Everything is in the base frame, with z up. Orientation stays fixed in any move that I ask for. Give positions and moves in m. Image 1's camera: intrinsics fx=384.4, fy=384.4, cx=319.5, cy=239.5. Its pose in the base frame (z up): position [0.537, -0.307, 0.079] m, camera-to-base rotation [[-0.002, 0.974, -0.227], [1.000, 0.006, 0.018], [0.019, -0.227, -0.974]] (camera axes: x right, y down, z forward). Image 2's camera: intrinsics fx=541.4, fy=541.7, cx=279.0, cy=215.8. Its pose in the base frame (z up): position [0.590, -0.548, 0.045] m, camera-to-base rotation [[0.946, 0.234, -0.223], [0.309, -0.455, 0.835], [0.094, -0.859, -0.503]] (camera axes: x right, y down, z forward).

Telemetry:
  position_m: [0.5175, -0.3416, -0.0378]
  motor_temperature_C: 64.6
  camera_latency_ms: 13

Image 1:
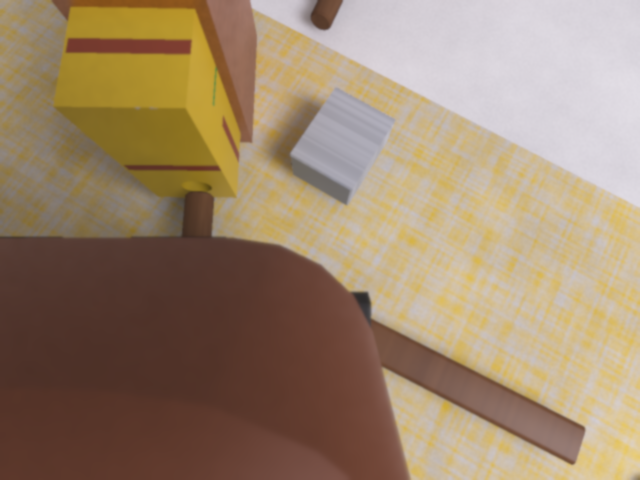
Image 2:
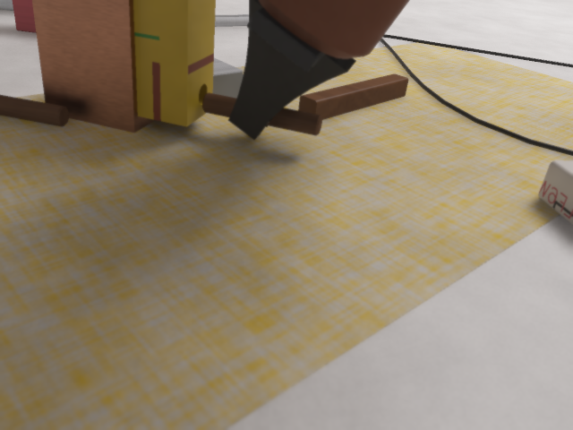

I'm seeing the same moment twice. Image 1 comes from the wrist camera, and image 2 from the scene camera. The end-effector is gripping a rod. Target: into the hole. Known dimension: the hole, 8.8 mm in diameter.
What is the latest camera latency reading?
13 ms
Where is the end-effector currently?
[0.5175, -0.3416, -0.0378]
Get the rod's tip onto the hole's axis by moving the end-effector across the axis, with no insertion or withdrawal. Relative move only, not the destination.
[0.0000, -0.0001, 0.0034]
